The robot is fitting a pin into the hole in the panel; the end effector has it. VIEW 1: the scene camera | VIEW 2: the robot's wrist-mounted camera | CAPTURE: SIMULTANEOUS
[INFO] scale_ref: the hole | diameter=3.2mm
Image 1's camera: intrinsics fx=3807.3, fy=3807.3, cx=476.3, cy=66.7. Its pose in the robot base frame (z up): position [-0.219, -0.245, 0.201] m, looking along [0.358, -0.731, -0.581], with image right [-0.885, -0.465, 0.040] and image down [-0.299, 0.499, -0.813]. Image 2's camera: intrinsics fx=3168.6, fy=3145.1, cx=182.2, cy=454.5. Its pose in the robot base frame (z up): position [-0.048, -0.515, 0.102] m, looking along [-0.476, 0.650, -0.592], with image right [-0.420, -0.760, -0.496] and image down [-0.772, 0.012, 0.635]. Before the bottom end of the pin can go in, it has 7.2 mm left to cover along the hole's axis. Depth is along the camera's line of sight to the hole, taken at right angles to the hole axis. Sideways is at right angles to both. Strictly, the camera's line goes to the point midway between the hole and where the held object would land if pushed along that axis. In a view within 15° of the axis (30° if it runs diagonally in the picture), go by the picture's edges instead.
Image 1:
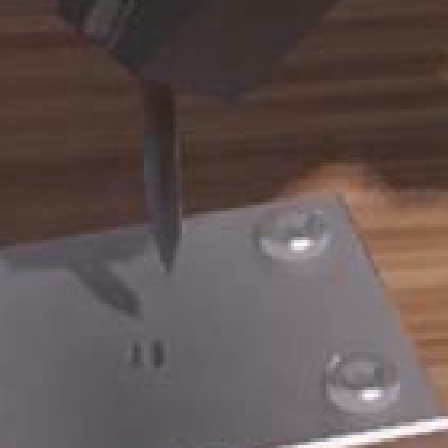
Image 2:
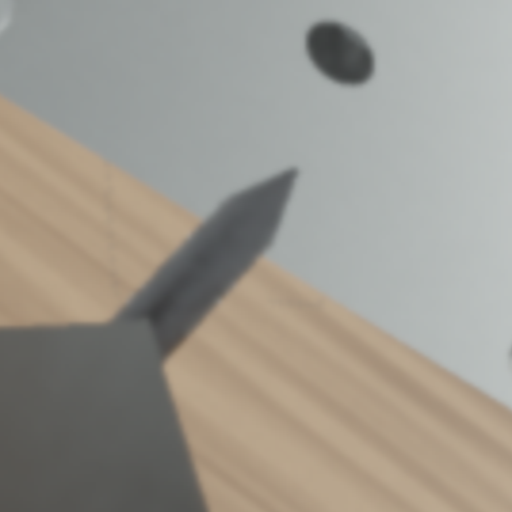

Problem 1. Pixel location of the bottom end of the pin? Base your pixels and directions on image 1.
(168, 272)
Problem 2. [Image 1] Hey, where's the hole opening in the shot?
(148, 354)
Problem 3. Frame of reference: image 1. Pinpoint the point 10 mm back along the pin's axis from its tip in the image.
(161, 162)
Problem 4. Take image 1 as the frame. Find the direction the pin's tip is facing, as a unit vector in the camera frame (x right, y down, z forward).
[0.01, 0.85, 0.53]
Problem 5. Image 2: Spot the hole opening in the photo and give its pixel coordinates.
(339, 53)
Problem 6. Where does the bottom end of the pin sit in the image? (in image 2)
(294, 171)
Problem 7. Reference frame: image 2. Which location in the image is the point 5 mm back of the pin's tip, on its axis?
(232, 238)
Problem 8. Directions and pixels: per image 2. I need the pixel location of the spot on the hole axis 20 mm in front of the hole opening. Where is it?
(85, 355)
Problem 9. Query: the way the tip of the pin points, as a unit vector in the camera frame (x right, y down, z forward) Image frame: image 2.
[0.50, -0.58, 0.65]
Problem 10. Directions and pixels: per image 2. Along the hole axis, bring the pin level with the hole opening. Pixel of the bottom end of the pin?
(380, 67)
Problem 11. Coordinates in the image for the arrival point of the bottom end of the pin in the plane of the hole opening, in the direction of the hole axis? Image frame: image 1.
(169, 346)
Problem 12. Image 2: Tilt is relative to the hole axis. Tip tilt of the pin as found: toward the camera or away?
As found, the tip is tilted 4° away from the camera.
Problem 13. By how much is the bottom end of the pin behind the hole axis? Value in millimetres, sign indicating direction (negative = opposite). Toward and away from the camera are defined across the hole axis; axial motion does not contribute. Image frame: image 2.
-0.9
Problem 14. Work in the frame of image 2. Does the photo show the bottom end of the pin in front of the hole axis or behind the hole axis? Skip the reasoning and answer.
In front
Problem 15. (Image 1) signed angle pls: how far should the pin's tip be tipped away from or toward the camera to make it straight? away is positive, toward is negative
+4°
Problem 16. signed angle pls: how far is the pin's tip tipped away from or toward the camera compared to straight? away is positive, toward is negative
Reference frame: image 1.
-4°
